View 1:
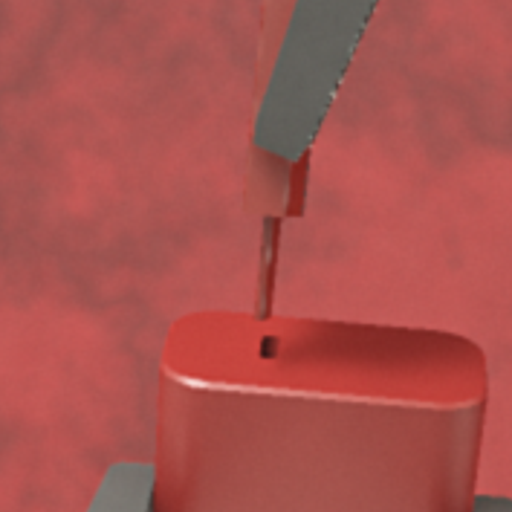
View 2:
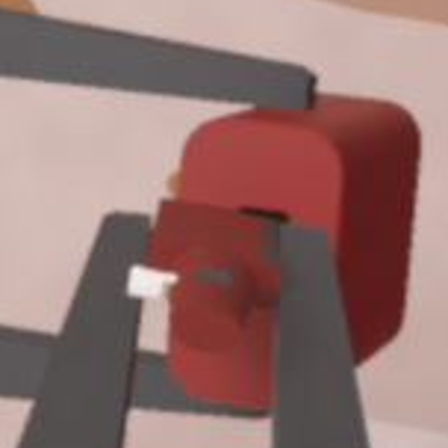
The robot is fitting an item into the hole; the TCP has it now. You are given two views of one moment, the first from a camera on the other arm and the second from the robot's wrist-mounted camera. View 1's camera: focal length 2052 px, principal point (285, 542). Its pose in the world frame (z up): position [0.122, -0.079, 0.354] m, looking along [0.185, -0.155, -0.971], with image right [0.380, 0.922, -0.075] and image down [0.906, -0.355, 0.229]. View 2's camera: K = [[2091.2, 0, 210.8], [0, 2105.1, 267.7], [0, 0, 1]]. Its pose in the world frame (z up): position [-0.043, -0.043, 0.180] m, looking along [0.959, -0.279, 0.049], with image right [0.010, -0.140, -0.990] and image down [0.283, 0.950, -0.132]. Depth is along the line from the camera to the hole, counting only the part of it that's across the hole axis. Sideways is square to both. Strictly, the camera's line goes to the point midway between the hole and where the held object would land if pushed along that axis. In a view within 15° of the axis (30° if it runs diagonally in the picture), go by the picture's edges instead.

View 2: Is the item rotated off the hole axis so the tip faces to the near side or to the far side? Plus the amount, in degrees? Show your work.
Tip at (217, 210)
30 mm back along its center line: (210, 283)
If it were straight, that would be at (90, 261)
The difference has a component of 94.9 px to the near side
At about 12.11 px/mm, that's 94.9 / 12.11 = 7.8 mm
Its tail end leans asin(7.8 / 30) = 15° that way, so its tip points to the far side
Answer: far side, 15 degrees

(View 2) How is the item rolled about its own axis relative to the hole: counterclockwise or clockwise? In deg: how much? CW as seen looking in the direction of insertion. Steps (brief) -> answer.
Across its tip, its midline runs from (192, 205) to (241, 215)
Matched to the hole, that would run from (192, 208) to (241, 212)
So it's rolled about 7° clockwise
Answer: clockwise, 7 degrees

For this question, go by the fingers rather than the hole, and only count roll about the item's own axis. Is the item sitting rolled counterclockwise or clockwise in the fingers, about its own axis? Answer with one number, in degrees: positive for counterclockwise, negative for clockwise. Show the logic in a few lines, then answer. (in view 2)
Across its tip, its midline runs from (192, 205) to (241, 215)
Square in the fingers, that would run from (192, 208) to (241, 212)
So it's rolled about 7° clockwise
Answer: -7

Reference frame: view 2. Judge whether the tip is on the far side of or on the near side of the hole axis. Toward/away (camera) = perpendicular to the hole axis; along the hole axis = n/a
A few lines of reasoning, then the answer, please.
View 2: tip at (217, 210), hole at (263, 216)
View 1: tip at (262, 319), hole at (269, 347)
Let g be the gap along the axis, d the offset away from view 2's camera, and s the offset downward in view 2
s ≈ -2.1 mm
In view 2 it looks 3.6 mm out along the axis: 0.33 g + 0.94 d + 0.02 s = 3.6
In view 1 it looks 2.2 mm out along the axis: 0.92 g - 0.35 d + 0.18 s = 2.2
Solving: g = 3.8 mm, d = 2.6 mm
Answer: far side

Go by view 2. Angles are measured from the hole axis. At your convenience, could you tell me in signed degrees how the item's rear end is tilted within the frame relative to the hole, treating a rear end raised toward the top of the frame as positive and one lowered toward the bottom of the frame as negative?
-10°

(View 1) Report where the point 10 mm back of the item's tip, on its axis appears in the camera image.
(275, 193)

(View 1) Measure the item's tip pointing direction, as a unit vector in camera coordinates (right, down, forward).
[-0.11, 0.98, 0.18]

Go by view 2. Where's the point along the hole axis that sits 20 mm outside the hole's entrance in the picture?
(190, 248)

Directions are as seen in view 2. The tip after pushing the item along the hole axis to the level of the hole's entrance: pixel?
(230, 205)

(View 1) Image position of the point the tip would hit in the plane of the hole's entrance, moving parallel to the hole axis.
(259, 362)
